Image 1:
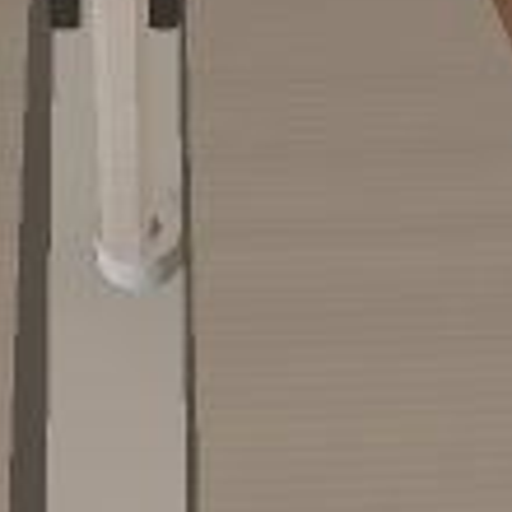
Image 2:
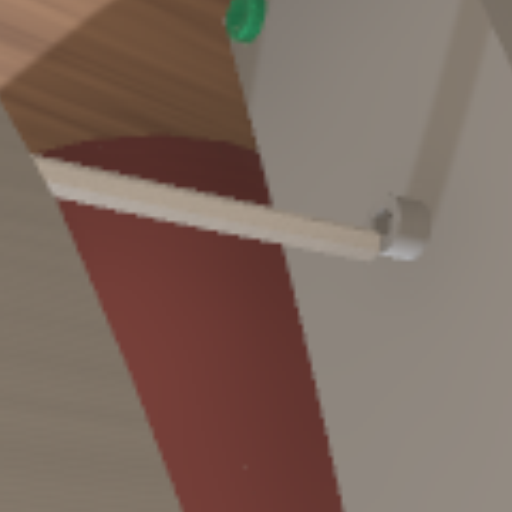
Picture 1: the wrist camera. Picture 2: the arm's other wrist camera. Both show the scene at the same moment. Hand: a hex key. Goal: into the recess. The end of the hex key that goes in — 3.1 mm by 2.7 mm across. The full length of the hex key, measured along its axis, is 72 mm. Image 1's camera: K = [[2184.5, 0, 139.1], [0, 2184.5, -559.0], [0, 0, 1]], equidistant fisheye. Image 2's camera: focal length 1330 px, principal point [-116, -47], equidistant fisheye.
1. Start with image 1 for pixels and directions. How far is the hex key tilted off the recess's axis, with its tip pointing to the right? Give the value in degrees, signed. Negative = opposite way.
-1
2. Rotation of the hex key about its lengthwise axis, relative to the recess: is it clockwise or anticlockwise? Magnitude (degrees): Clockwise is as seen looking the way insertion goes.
Hard to tell from this view: somewhere between 8° clockwise and 20° anticlockwise. A closer look or another angle would help.
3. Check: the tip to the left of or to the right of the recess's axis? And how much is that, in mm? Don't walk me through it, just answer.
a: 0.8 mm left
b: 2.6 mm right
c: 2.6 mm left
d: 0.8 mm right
a
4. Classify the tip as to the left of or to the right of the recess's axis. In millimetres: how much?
left, 0.8 mm
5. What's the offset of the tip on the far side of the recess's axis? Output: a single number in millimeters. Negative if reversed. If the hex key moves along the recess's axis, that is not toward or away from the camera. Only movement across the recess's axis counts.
-2.3
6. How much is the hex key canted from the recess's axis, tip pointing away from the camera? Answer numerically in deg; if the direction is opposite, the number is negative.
+1
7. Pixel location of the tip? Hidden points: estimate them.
[127, 246]
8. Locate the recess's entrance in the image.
[138, 226]
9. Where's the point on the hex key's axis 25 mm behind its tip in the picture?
[121, 31]
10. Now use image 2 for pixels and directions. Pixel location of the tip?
[373, 245]
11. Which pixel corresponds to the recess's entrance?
[382, 224]
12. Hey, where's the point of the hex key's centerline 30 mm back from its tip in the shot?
[88, 185]
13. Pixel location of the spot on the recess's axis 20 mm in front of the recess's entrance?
[201, 185]
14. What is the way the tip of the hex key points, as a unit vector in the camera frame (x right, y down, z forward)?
[0.94, 0.26, 0.22]
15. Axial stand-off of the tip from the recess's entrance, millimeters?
1.3 mm
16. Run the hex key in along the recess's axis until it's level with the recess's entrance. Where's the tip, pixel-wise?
[383, 247]
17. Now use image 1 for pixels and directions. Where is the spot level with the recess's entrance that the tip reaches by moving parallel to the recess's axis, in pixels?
[127, 255]
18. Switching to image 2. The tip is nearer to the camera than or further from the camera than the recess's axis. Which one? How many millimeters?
nearer, 1.1 mm
